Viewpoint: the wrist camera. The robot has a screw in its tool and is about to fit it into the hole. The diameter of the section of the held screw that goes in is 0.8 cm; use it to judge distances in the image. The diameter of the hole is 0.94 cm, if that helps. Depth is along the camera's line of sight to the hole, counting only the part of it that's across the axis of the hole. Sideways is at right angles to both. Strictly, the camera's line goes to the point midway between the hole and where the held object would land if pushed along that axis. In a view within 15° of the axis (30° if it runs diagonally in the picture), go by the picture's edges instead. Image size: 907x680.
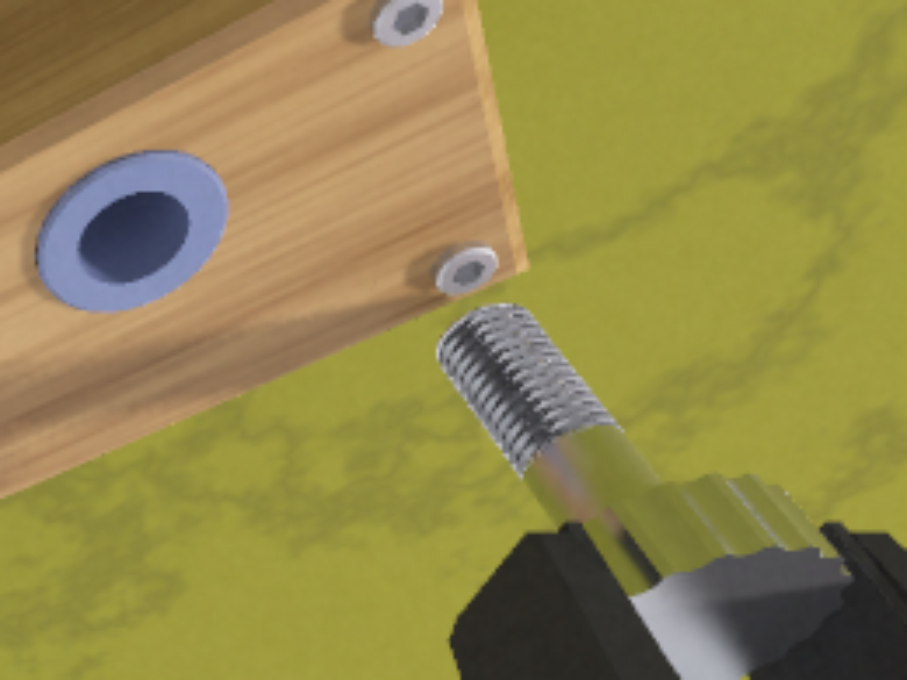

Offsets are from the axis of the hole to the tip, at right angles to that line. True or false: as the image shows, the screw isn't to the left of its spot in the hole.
True
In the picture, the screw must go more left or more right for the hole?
More left
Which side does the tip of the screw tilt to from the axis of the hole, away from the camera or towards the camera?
towards
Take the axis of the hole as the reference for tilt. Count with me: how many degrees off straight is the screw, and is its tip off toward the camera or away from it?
5 degrees, toward the camera.
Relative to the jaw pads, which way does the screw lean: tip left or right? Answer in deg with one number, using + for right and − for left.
-3
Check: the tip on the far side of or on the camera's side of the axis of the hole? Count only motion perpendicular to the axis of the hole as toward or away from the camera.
far side
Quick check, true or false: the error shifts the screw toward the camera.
False
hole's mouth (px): (133, 238)
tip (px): (480, 334)
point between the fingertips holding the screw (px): (650, 575)
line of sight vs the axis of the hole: 39°
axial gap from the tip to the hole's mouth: 1.5 mm
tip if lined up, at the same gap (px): (138, 247)
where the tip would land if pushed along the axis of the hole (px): (472, 325)
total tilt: 5°
